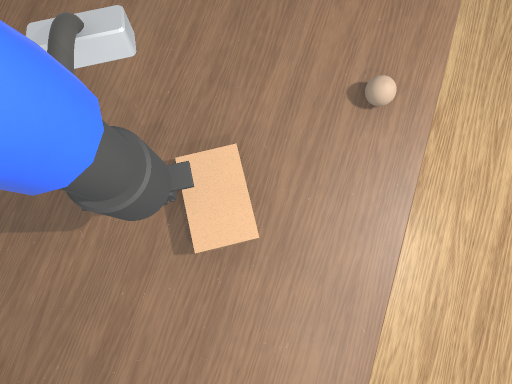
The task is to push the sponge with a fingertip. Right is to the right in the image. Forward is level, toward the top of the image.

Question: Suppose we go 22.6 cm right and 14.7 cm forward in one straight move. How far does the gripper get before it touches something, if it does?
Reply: All the way
